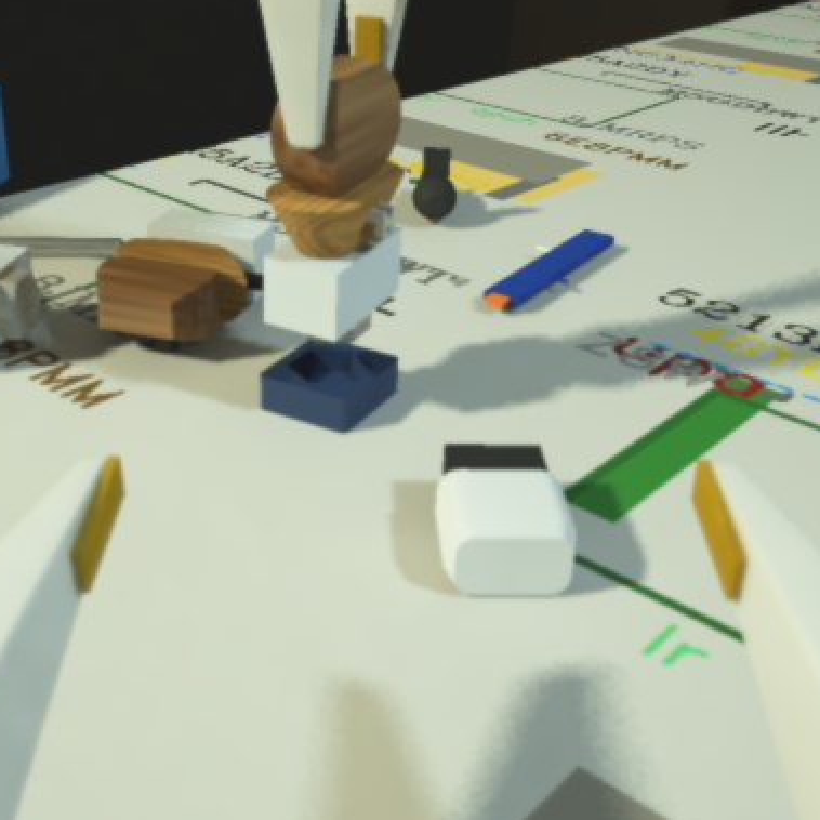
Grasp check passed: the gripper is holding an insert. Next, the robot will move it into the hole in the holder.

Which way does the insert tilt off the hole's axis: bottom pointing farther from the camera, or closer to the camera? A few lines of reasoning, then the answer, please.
If it were straight, the insert would be seen about 66° from end-on
It's seen about 63° from end-on
Its rear end leans 66 - 63 = 3° closer to the camera, so its bottom points farther from the camera
Final answer: Farther

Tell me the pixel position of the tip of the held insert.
[332, 328]

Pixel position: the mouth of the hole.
[330, 365]

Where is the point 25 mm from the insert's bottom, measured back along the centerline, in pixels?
[335, 231]

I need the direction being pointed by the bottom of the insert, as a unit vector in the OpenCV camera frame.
[-0.04, 0.86, 0.52]

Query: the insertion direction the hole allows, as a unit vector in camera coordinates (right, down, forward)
[-0.04, 0.88, 0.48]

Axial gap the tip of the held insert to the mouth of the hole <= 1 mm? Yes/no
No

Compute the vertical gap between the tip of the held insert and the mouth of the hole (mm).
10.4

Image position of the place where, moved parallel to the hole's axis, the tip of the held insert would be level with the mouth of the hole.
[332, 366]

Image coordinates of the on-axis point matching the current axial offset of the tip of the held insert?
[331, 327]
